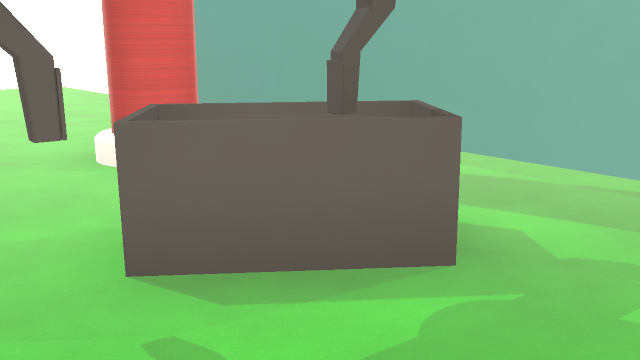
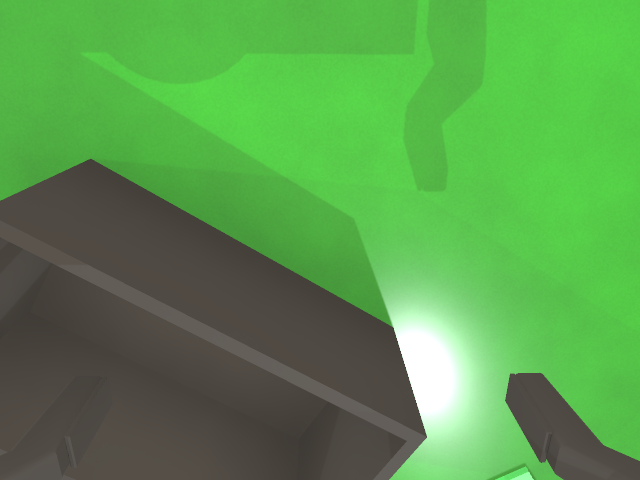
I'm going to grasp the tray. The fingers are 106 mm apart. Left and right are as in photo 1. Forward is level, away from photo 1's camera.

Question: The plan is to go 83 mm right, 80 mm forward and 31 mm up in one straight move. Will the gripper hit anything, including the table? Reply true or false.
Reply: false
